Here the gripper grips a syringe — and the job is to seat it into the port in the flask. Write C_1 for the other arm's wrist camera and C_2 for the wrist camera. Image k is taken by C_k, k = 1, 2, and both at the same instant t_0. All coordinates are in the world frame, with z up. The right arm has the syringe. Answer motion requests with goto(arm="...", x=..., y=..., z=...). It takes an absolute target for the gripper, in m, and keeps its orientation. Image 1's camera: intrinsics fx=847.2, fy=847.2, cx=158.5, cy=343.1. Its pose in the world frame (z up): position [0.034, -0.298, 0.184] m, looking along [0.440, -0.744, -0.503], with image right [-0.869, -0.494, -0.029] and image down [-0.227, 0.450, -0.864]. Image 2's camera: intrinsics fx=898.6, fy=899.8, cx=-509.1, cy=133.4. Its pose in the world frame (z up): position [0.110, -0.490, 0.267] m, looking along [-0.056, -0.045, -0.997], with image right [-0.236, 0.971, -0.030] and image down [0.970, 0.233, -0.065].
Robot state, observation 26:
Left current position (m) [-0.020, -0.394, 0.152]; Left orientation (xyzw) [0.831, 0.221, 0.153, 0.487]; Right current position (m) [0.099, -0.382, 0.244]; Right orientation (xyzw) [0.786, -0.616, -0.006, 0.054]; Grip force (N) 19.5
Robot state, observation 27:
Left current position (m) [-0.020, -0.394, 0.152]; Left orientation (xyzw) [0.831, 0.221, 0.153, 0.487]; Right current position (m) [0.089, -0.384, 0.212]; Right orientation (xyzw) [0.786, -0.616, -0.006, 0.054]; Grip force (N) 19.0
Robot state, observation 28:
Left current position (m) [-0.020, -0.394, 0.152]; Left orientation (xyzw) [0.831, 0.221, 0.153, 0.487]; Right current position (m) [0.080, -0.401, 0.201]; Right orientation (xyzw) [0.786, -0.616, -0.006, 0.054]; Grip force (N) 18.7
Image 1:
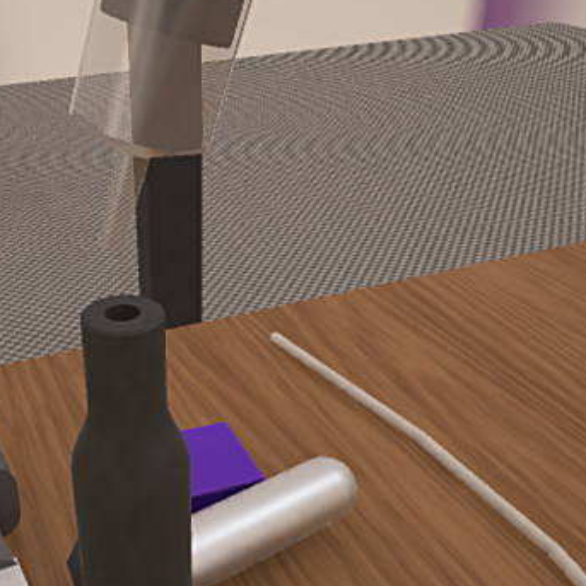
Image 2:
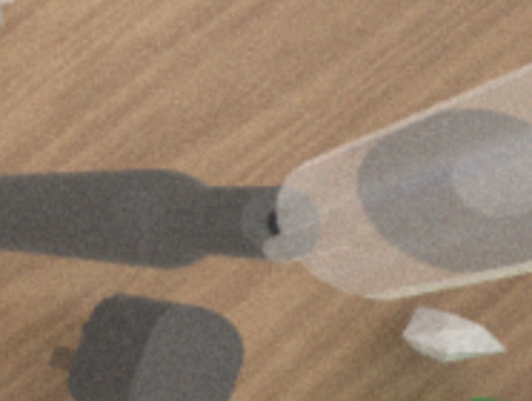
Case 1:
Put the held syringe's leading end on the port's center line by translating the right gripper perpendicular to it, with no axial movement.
goto(arm="right", x=0.075, y=-0.396, z=0.201)

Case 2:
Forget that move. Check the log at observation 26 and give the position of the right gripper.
[0.099, -0.382, 0.244]
